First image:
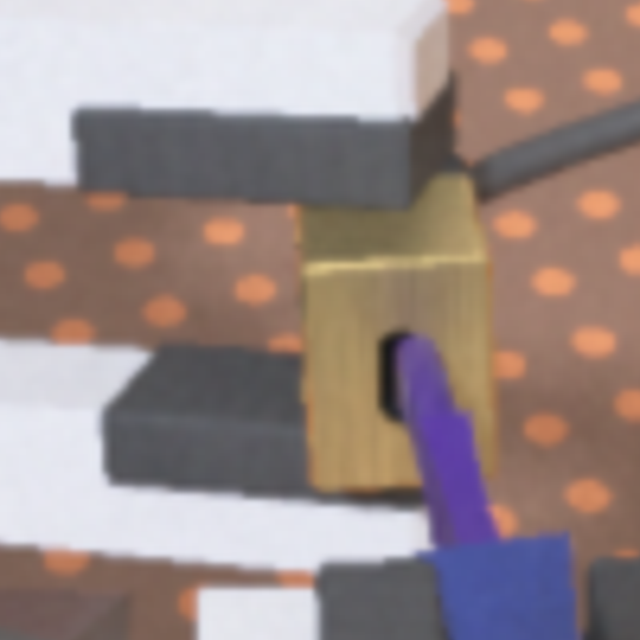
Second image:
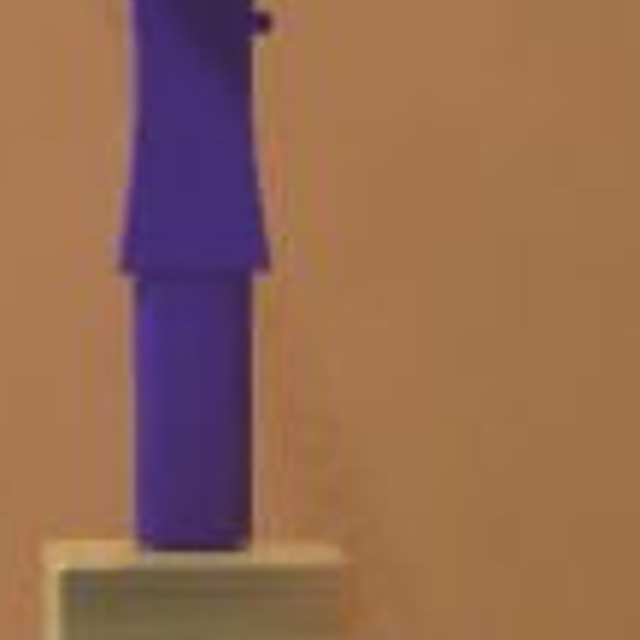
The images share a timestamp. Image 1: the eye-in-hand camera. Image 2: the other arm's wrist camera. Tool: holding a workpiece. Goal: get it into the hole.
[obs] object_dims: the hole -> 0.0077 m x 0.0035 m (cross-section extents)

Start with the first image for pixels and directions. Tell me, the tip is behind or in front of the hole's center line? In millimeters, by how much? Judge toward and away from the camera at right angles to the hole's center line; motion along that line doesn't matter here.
Behind, 0.3 mm
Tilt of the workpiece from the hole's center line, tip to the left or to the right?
Left
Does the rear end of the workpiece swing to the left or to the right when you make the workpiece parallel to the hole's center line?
Left
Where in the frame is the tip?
[419, 379]
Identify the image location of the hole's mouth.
[400, 377]
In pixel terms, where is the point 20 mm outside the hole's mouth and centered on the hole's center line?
[419, 496]
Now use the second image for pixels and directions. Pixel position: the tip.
[193, 544]
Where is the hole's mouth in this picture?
[192, 549]
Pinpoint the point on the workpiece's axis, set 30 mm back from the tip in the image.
[192, 57]
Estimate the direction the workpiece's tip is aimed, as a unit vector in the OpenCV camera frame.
[0.01, 1.00, 0.07]
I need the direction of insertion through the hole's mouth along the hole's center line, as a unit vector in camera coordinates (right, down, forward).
[0.01, 0.99, 0.12]
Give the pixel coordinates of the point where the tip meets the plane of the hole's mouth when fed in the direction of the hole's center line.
[193, 547]
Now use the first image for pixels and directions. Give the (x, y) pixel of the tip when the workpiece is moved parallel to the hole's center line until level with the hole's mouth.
[419, 378]
